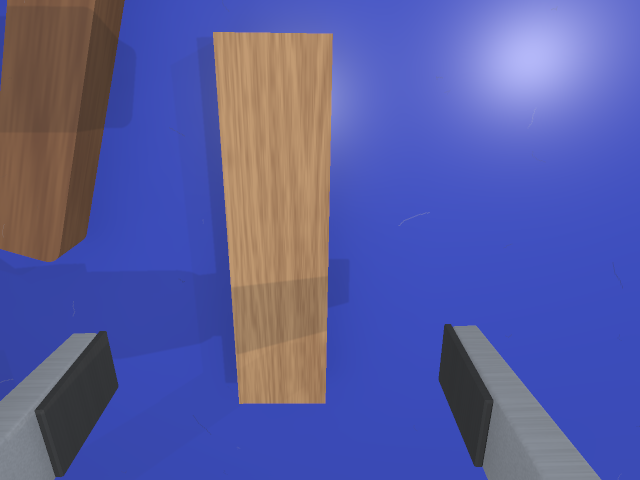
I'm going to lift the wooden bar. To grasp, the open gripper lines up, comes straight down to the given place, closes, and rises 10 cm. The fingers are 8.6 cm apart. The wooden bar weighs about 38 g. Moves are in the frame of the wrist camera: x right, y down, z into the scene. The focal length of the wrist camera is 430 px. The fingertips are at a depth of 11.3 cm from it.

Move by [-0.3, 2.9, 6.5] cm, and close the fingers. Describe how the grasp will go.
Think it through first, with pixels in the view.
Open fingertips: [181, 386] and [389, 381]
Their height above the table: 0.3 cm
Way in: clear.
The fingers overlap it by 1.2 cm from their tips.
Width at the pads: 3.3 cm
Once gripped, the pads press on it head-on.
Weight: about 38 g
Center of mass: [280, 240], 6.3 cm horizontally from the middle of where it's gripped
The pads can hold that.
Answer: It's held firmly, and lifts cleanly.
